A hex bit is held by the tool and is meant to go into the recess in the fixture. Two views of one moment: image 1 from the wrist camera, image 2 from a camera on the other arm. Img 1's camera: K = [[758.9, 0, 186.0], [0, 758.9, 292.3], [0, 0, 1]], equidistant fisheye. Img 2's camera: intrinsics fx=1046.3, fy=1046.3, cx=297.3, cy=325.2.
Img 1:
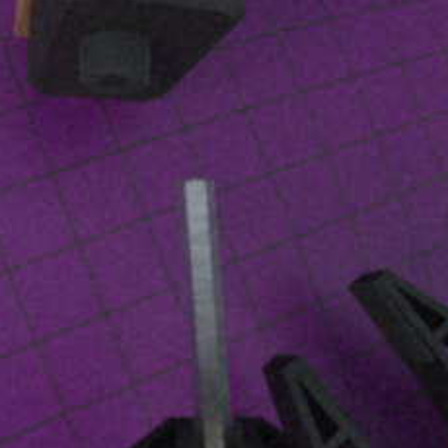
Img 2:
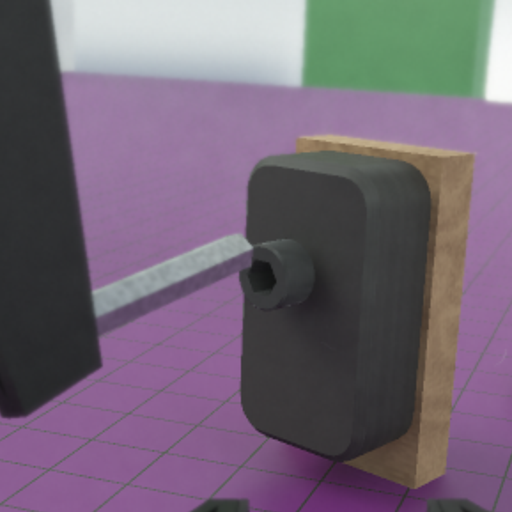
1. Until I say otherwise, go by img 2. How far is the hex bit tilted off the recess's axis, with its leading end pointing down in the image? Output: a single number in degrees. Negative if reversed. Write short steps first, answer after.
Leading end at (239, 250)
20 mm back along its center line: (141, 293)
If it were straight, that would be at (127, 271)
The difference has a component of 24.5 px down in the image
At about 8.2 px/mm, that's 24.5 / 8.2 = 3.0 mm
Its back end leans asin(3.0 / 20) = 9° that way, so its leading end points up in the image
Final answer: -9
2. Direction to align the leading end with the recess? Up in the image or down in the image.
down
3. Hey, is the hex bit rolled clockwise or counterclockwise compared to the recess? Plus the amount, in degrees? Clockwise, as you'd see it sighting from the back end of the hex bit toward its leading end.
18 degrees counterclockwise
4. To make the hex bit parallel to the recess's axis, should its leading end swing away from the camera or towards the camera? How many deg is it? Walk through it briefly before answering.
Leading end at (239, 250)
20 mm back along its center line: (141, 293)
If it were straight, that would be at (127, 271)
The difference has a component of 7.7 px towards the camera
At about 5.28 px/mm, that's 7.7 / 5.28 = 1.5 mm
Its back end leans asin(1.5 / 20) = 4° that way, so its leading end points away from the camera
Final answer: 4 degrees towards
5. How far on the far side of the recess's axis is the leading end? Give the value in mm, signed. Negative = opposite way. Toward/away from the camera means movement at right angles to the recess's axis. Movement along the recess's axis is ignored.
-12.1
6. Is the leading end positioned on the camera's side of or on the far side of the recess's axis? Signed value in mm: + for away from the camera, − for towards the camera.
-12.1
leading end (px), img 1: (194, 179)
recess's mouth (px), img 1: (114, 83)
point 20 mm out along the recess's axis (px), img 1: (112, 213)
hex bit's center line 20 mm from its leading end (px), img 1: (205, 319)
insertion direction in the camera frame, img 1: [0.00, -1.00, 0.05]
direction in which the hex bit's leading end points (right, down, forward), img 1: [-0.07, -0.99, -0.10]
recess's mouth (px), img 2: (261, 277)
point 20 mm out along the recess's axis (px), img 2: (166, 298)
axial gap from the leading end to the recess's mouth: 15.9 mm
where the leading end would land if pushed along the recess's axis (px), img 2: (313, 237)
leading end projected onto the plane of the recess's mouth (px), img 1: (194, 72)
